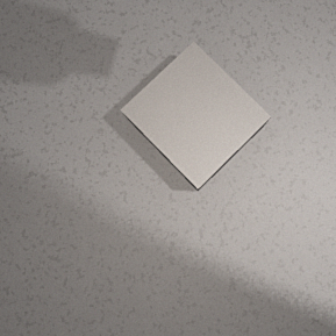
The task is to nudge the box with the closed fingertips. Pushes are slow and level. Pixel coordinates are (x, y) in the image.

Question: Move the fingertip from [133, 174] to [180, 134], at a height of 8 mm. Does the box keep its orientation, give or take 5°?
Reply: Yes.
